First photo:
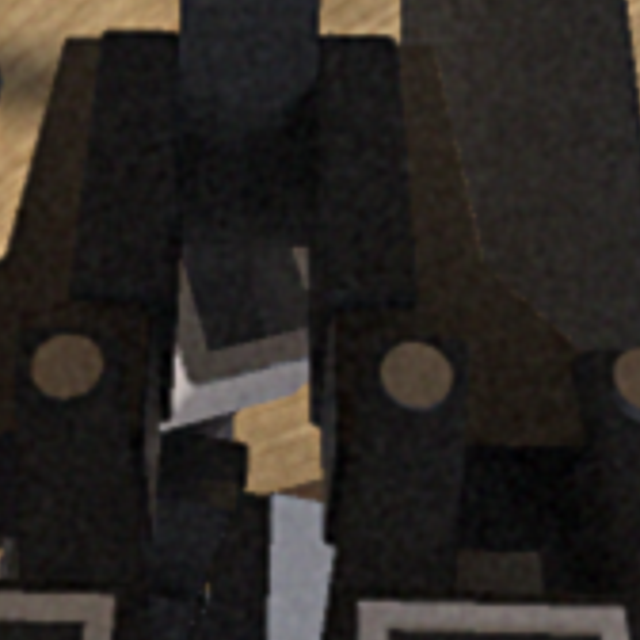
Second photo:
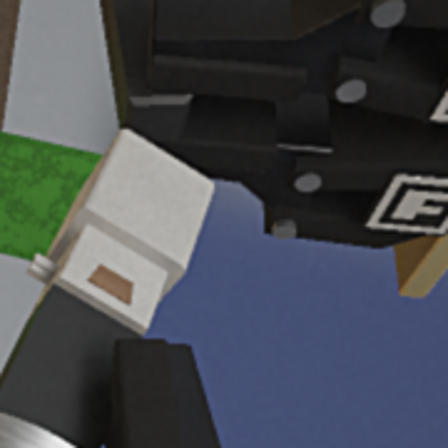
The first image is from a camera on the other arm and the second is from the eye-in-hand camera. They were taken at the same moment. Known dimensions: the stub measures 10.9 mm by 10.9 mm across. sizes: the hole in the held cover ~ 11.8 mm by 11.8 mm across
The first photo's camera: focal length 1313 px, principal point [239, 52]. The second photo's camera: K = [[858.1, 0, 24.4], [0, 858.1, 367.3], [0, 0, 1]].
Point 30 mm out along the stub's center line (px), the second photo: [182, 266]
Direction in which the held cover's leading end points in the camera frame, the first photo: [0.21, -0.45, -0.87]
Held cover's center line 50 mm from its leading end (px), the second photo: [45, 416]
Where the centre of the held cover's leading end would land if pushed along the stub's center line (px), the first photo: [249, 179]
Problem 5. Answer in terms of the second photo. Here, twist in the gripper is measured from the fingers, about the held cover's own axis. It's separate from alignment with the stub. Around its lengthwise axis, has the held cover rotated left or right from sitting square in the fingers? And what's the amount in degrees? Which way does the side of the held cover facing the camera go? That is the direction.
Right, 23 degrees
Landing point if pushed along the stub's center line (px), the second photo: [132, 125]
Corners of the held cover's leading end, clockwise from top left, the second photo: [122, 125], [218, 184], [161, 251], [75, 198]
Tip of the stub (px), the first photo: [245, 210]
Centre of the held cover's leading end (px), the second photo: [143, 191]
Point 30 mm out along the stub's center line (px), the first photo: [240, 410]
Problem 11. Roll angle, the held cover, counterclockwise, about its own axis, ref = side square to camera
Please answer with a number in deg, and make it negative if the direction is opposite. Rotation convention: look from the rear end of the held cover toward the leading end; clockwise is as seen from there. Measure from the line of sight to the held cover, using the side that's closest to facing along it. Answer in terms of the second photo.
-10
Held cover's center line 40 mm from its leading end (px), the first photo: [179, 375]
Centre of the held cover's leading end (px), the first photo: [246, 283]
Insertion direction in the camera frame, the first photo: [0.01, -0.79, -0.62]
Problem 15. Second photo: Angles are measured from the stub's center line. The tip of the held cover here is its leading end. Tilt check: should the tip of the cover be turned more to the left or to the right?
left
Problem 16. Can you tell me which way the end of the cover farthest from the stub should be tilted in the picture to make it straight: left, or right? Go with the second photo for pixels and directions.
Right
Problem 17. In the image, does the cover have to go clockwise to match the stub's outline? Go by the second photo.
No.
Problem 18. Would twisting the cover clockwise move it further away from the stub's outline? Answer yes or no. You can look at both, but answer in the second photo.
Yes
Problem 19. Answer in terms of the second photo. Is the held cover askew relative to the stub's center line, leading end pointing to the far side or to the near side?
Far side
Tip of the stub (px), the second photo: [156, 123]
